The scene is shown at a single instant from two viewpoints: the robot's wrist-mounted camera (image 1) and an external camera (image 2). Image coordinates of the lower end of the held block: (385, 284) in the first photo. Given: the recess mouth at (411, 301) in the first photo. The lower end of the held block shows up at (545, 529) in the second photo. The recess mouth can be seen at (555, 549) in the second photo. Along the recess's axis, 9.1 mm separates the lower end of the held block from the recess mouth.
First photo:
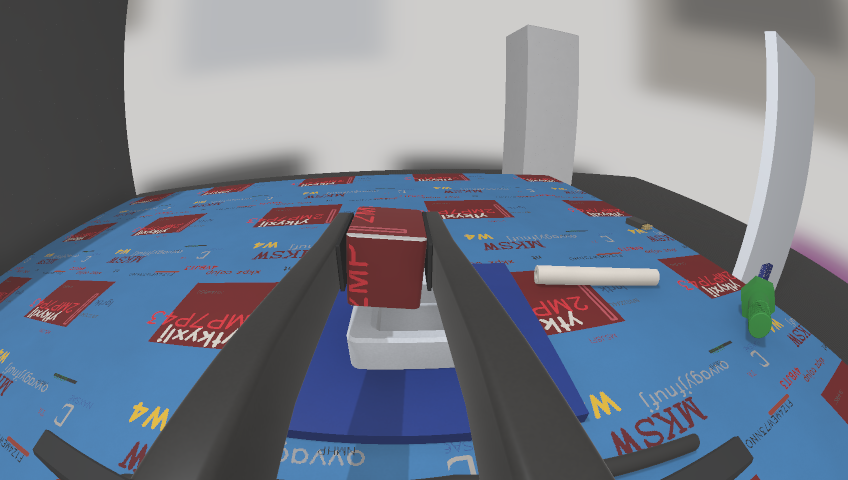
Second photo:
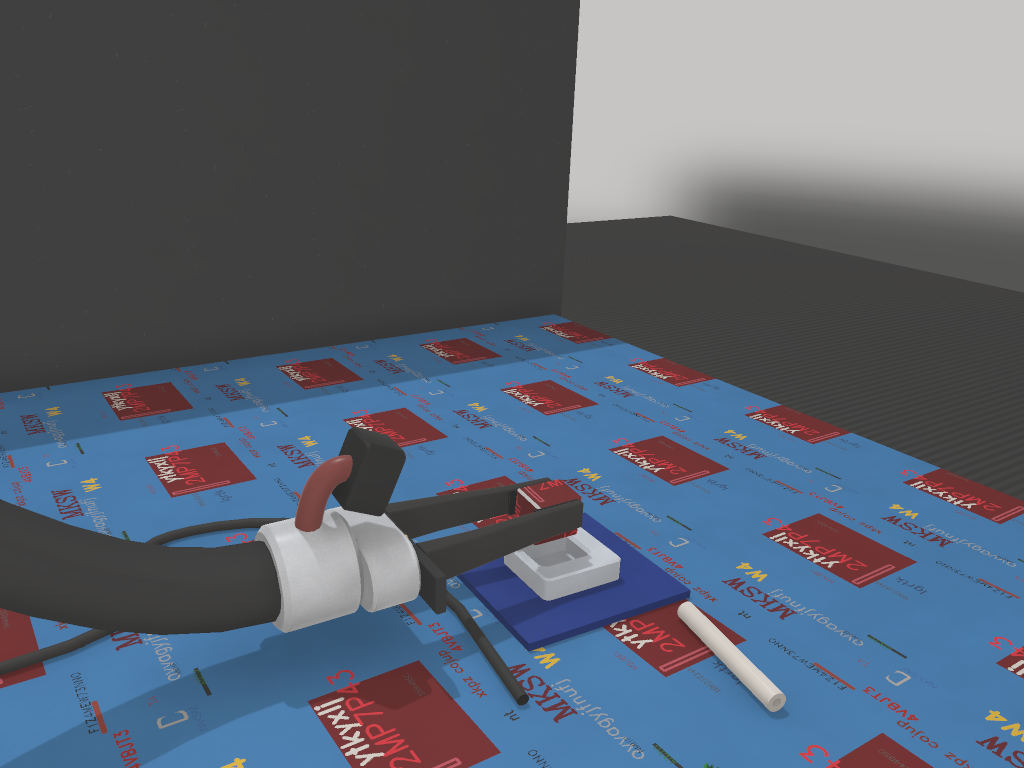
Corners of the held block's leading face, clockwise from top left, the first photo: (357, 263), (416, 266), (420, 310), (346, 305)
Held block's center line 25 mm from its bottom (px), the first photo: (388, 223)
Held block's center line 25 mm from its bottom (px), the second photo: (549, 494)
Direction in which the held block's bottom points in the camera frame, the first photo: [-0.09, 0.92, 0.38]
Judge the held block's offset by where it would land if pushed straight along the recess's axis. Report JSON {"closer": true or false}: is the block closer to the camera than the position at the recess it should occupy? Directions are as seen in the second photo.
{"closer": false}
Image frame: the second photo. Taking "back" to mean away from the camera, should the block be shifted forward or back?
forward
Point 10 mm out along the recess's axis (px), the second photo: (556, 534)
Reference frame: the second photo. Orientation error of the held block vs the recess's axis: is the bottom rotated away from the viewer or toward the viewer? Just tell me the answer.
Away
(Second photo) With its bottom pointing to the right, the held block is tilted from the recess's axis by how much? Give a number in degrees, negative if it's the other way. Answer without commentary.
-3
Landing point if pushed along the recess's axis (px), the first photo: (386, 303)
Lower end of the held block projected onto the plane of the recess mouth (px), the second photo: (544, 542)
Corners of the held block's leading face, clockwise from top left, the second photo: (512, 524), (555, 513), (578, 533), (534, 546)
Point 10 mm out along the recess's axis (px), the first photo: (411, 280)
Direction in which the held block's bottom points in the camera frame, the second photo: [-0.09, 0.91, 0.40]
